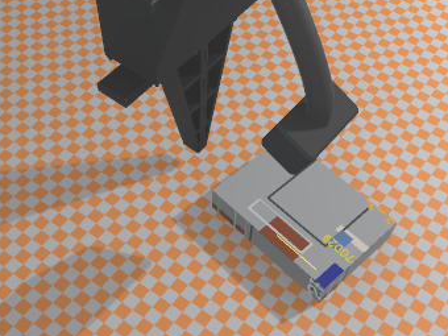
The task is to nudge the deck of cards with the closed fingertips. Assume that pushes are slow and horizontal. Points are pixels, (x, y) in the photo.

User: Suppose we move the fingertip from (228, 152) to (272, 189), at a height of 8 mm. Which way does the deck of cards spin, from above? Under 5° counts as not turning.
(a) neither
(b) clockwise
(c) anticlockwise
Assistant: a
